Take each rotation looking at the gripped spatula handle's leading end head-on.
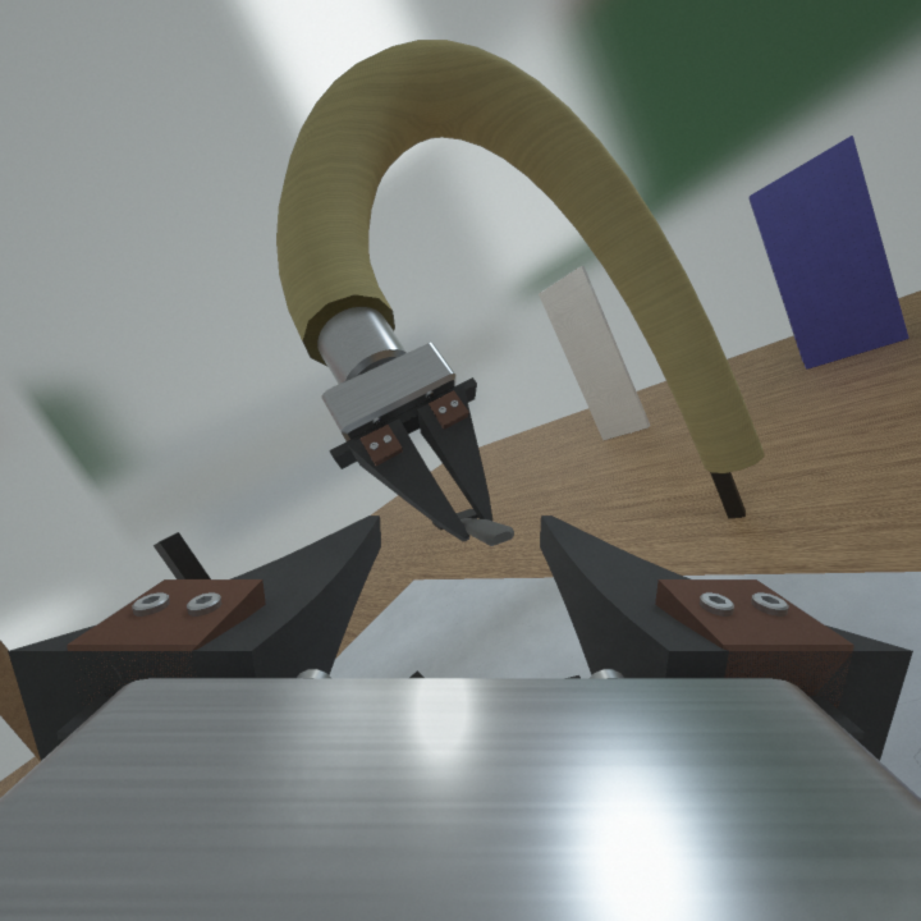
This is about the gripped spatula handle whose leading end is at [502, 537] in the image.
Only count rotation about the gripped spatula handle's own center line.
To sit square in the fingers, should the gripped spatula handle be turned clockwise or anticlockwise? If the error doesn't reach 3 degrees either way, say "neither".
anticlockwise
